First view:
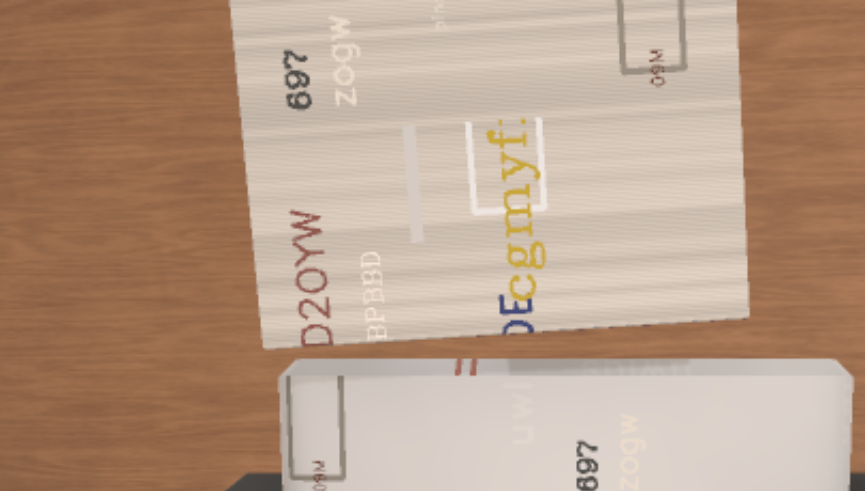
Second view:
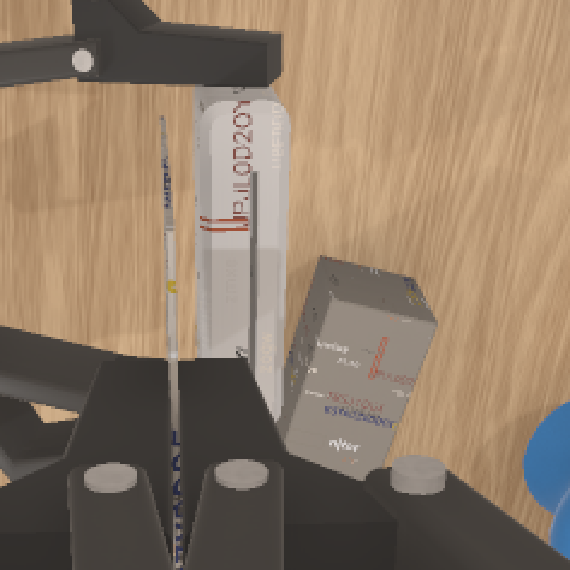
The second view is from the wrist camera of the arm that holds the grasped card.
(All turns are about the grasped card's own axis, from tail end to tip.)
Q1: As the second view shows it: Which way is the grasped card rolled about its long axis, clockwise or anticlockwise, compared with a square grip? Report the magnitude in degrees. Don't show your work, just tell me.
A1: 0 deg
